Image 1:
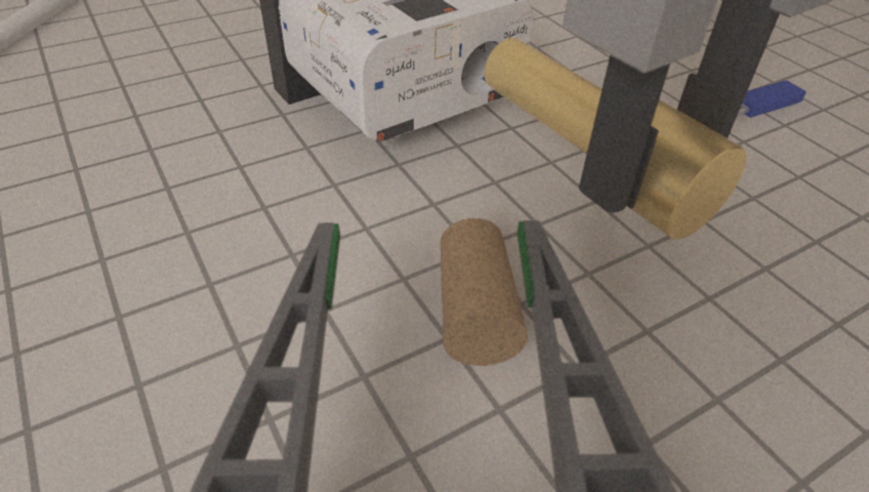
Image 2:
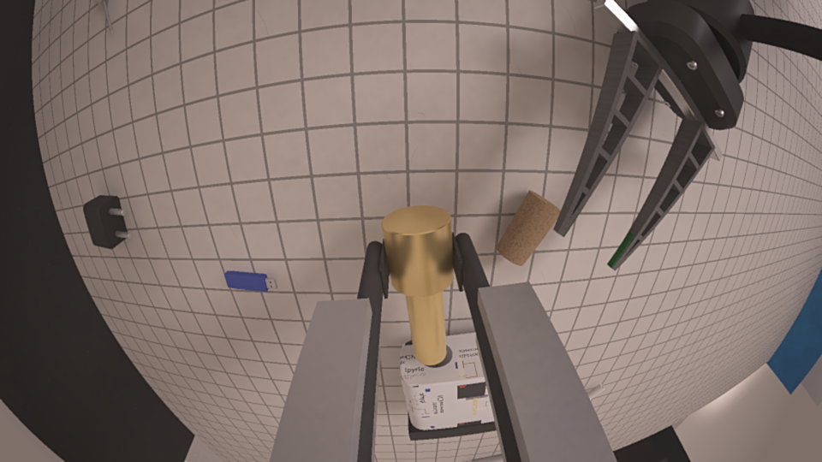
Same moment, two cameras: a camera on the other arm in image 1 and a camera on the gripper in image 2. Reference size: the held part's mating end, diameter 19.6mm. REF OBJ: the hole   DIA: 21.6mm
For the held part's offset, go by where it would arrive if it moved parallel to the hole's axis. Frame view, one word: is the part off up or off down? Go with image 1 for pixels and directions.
up
